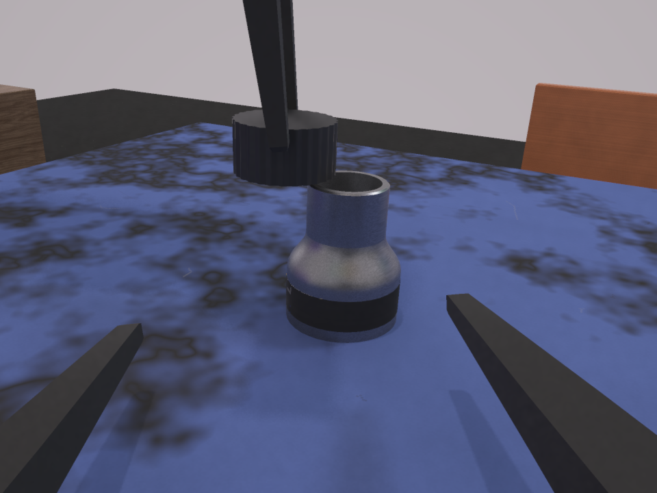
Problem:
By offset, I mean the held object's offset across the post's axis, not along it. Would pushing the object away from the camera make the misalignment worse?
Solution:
Yes

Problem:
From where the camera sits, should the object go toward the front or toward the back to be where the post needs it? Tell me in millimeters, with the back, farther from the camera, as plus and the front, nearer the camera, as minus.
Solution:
-2.7 mm

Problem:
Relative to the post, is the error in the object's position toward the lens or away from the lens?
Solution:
Away from the lens

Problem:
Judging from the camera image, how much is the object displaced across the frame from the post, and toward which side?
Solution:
20.7 mm toward the left

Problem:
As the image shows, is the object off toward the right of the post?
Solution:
No
